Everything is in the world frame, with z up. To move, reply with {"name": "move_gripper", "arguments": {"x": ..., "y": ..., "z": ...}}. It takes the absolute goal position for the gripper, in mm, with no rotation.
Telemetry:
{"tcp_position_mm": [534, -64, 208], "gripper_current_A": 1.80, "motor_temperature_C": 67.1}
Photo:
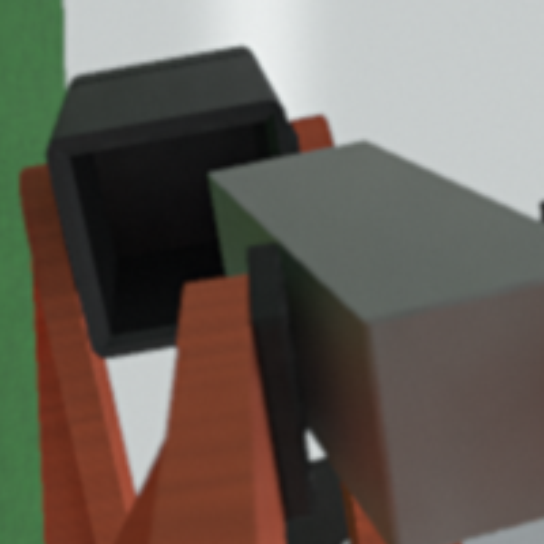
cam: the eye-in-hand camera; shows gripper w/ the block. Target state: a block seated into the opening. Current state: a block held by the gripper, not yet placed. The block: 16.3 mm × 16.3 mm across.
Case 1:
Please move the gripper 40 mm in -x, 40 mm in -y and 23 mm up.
{"name": "move_gripper", "arguments": {"x": 494, "y": -104, "z": 231}}
